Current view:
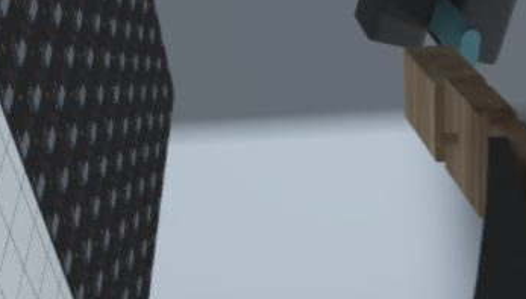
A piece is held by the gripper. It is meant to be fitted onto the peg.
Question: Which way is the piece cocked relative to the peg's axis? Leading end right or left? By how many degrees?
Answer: Right, 1.4°
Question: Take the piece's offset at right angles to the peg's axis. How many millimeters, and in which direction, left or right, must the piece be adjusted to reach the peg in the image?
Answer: 7.8 mm, right
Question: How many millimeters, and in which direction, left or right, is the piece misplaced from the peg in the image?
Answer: 7.8 mm, left
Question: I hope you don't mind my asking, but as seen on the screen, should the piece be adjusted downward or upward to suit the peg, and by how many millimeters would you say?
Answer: Upward, 3.9 mm
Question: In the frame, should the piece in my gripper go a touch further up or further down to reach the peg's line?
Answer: up
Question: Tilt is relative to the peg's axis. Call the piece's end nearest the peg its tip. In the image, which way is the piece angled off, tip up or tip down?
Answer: Tip down
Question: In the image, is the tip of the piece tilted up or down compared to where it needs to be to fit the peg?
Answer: down
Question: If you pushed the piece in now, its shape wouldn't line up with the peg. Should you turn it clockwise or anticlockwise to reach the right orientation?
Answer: Turn it clockwise.
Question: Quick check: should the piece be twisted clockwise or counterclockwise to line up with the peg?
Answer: clockwise
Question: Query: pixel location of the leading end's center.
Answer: (427, 80)
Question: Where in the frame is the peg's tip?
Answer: (469, 50)
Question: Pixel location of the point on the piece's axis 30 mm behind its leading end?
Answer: (477, 139)
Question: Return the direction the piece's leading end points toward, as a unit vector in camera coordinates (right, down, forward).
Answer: [-0.18, -0.22, 0.96]
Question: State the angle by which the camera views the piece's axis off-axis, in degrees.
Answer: 20.9°
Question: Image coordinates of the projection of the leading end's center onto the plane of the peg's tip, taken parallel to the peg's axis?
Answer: (424, 75)
